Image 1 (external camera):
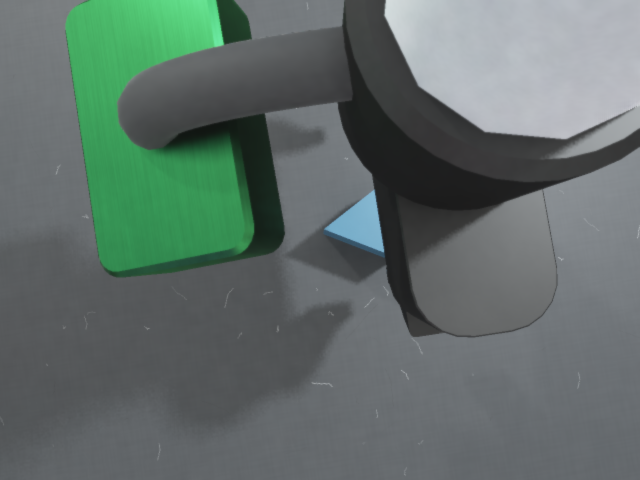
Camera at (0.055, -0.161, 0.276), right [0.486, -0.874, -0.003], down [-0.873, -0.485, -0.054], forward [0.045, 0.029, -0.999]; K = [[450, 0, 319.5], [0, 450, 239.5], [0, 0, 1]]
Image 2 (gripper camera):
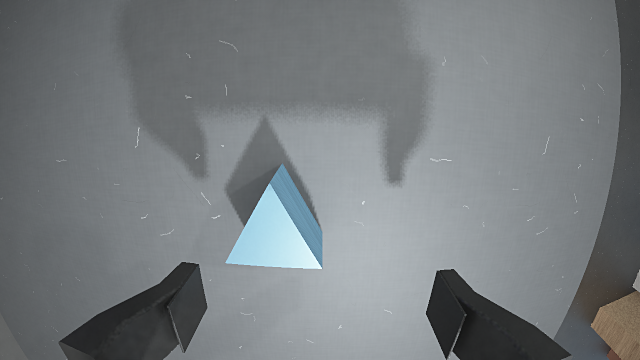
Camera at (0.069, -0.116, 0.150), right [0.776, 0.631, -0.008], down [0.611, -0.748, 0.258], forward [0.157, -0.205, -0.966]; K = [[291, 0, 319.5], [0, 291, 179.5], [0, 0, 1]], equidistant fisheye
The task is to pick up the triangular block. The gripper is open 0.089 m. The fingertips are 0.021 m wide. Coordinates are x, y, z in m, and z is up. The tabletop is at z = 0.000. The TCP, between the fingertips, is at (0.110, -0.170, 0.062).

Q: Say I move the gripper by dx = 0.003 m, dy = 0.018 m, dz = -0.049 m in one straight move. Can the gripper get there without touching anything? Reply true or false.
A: false

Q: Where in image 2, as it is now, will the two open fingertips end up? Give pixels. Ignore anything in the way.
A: (259, 213) and (428, 216)

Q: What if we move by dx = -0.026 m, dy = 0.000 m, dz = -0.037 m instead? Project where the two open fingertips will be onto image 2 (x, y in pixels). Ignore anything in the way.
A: (187, 212) and (369, 219)
